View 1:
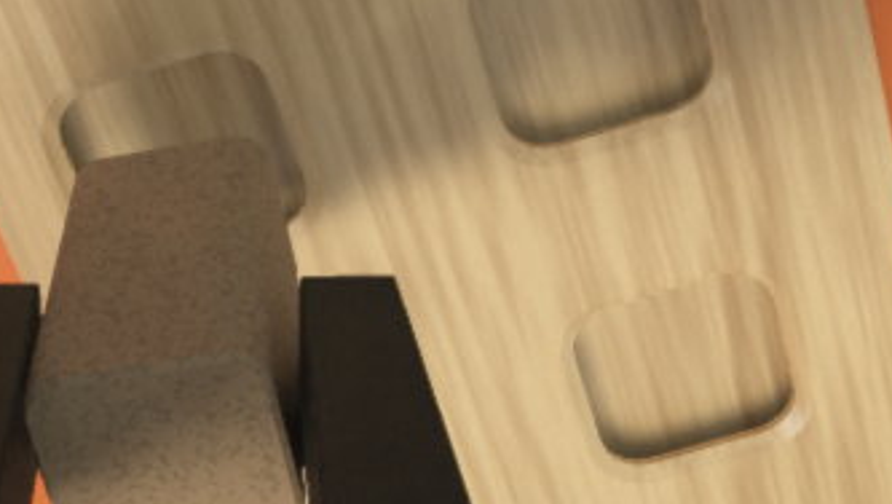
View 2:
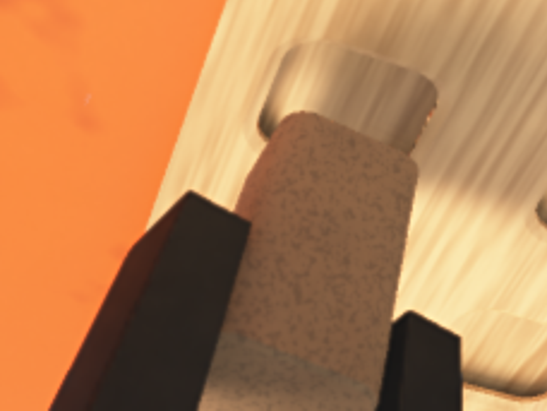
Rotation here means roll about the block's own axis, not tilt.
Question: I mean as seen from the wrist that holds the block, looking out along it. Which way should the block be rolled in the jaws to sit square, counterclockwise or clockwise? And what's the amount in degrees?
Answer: clockwise, 12 deg
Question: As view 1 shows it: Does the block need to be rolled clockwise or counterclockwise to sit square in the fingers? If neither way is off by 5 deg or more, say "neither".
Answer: clockwise
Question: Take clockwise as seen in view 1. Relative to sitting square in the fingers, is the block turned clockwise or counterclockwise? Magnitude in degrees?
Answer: counterclockwise, 12 deg
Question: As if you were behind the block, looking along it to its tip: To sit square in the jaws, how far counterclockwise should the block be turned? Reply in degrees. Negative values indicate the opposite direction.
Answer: -12
